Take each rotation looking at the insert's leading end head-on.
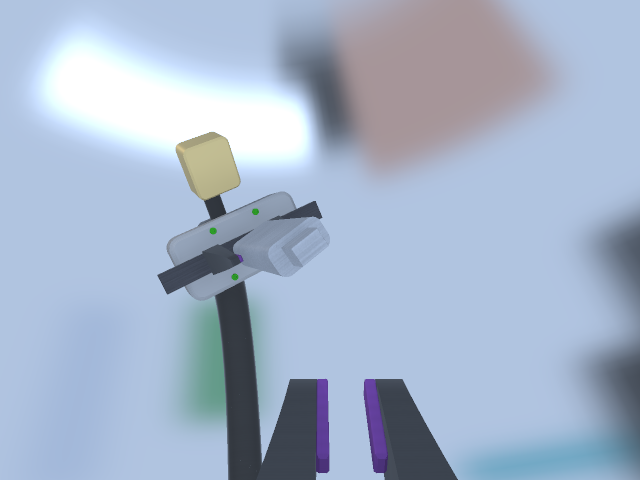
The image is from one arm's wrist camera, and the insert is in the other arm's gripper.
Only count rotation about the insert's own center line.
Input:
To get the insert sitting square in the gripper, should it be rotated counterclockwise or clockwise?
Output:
clockwise
